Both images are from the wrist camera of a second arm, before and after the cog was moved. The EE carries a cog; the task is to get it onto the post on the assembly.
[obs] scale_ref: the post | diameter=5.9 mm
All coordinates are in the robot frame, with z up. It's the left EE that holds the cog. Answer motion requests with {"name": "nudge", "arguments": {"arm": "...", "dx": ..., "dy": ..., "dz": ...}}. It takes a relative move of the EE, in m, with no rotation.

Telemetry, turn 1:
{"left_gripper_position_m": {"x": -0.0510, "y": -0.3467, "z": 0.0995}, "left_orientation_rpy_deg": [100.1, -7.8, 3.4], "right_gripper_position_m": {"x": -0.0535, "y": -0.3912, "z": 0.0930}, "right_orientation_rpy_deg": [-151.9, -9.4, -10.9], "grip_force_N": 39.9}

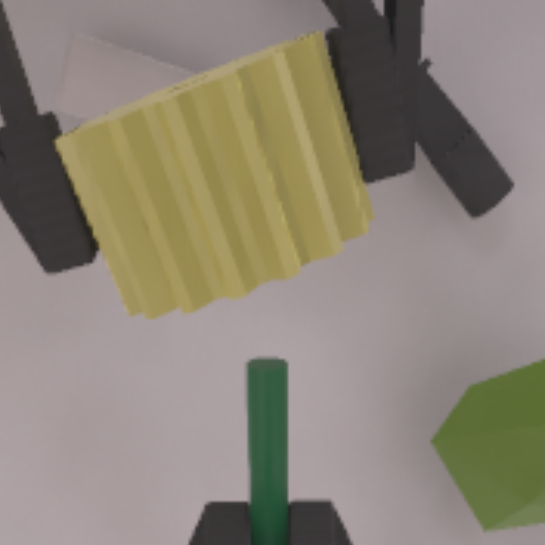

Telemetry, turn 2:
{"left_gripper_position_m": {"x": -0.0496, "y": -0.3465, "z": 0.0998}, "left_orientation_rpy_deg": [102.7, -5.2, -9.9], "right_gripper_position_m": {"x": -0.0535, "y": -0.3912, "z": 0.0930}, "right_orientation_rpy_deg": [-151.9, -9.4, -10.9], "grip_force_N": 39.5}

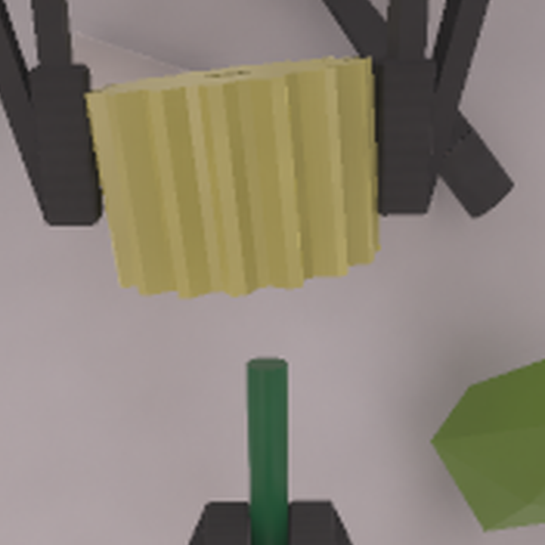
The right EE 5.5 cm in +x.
{"name": "nudge", "arguments": {"arm": "right", "dx": 0.0550, "dy": 0.0000, "dz": 0.0000}}
